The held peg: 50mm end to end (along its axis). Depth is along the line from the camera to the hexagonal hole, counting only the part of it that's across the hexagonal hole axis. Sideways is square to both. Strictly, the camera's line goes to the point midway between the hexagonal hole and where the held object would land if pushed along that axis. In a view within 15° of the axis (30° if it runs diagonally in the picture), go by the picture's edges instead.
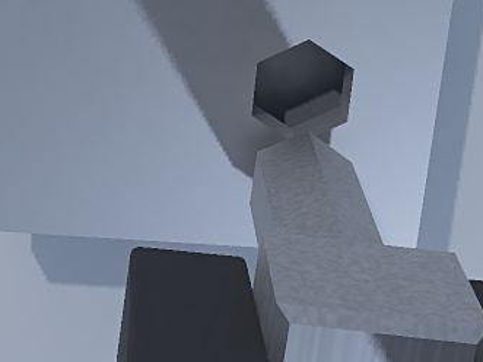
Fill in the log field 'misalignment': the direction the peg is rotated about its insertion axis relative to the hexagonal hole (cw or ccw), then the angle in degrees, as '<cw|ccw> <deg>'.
cw 2.3
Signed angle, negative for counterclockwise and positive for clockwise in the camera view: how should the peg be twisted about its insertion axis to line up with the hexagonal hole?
-2.3°
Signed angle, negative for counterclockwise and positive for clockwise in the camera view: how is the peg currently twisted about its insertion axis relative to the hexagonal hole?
2.3°
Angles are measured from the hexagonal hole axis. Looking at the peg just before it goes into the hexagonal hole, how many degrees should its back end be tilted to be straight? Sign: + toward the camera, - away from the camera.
-3.1°
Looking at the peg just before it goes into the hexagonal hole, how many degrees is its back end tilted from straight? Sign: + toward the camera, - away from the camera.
+3.1°
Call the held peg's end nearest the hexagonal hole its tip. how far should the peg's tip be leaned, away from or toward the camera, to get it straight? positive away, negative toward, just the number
-3.1°
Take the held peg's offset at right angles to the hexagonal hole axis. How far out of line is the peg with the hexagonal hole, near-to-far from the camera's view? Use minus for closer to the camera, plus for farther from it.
+7 mm
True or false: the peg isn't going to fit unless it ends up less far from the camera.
True
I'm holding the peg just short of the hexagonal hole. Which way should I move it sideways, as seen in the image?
Right.
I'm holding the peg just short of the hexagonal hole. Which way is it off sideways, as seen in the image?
Left.
